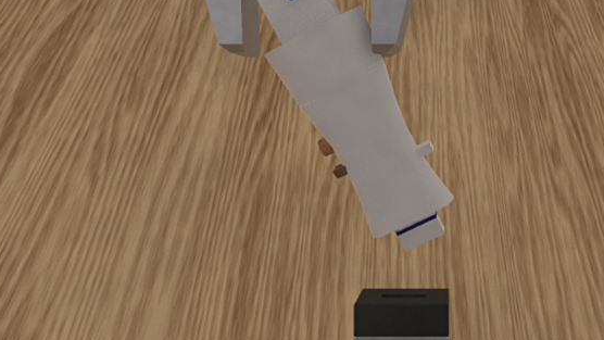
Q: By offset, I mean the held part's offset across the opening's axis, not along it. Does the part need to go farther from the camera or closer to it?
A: Farther from the camera, by 2 mm.
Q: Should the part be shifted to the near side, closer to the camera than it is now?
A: No
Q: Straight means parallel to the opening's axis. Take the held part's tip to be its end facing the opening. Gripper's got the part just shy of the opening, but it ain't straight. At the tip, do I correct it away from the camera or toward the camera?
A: Toward
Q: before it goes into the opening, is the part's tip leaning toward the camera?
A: no
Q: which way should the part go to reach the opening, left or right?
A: left
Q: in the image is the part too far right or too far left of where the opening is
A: too far right
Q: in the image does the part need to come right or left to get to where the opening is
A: left
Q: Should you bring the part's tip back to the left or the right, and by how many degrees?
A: The left, 27°
